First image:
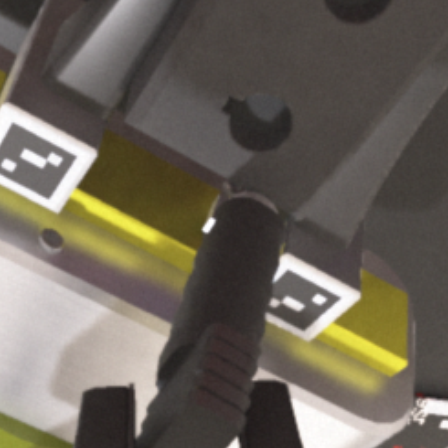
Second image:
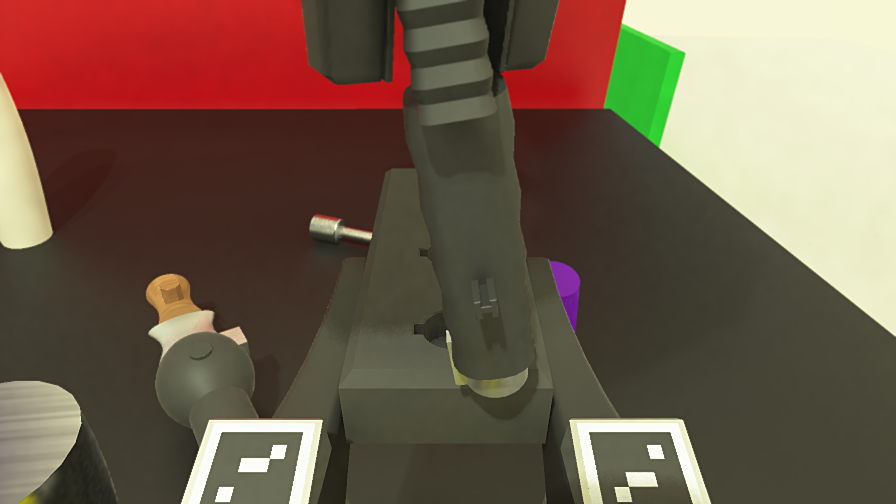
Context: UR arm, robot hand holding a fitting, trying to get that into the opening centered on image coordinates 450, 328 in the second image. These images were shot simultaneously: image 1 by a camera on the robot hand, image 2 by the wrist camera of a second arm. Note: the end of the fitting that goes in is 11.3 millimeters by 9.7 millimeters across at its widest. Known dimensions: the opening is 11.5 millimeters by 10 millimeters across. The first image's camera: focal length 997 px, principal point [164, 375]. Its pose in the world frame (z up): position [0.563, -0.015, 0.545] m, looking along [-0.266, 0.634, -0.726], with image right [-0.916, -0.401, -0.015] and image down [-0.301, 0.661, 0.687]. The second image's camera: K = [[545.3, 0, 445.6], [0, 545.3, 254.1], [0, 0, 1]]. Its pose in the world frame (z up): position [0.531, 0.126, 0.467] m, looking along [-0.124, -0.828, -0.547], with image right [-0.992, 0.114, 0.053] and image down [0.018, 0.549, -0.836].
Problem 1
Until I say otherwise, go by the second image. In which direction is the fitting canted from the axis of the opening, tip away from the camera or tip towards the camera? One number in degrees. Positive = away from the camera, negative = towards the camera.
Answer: 2
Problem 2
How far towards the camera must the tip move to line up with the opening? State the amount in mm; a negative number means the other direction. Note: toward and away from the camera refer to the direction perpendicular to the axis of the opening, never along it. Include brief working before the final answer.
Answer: The second image: tip at [496, 374], opening at [450, 328]
The first image: tip at [249, 216], opening at [260, 124]
Let g be the gap along the axis, d the offset away from the second image's camera, and s the offset to the right in the second image
s ≈ 7.9 mm
In the second image it looks -7.1 mm out along the axis: 0.75 g + 0.66 d - 0.03 s = -7.1
In the first image it looks 14.8 mm out along the axis: 0.47 g - 0.69 d + 0.55 s = 14.8
Solving: g = 2.6 mm, d = -13.4 mm
Answer: -13.4
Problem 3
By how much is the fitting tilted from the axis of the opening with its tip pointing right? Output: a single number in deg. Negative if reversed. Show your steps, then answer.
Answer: Tip at [496, 374]
50 mm back along its center line: [446, 39]
If it were straight, that would be at [521, 31]
The difference has a component of 74.8 px left
At about 9.66 px/mm, that's 74.8 / 9.66 = 7.7 mm
Its rear end leans asin(7.7 / 50) = 9° that way, so its tip points right
Answer: 9
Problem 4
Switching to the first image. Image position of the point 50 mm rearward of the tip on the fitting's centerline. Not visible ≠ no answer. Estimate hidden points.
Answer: [194, 406]
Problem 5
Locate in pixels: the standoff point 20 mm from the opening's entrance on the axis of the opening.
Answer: [262, 191]
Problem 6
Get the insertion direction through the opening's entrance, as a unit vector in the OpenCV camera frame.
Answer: [0.06, -0.67, 0.74]
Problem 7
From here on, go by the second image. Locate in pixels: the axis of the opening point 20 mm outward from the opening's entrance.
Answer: [451, 231]
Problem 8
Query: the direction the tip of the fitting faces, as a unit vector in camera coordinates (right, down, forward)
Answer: [0.16, 0.81, 0.56]
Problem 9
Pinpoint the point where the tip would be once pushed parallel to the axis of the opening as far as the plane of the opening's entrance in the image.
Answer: [495, 386]
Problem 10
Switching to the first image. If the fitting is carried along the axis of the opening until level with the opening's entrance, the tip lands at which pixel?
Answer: [249, 208]
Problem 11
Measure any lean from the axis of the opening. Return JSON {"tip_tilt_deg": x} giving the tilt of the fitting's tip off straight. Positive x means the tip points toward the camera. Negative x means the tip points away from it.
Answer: {"tip_tilt_deg": -4}
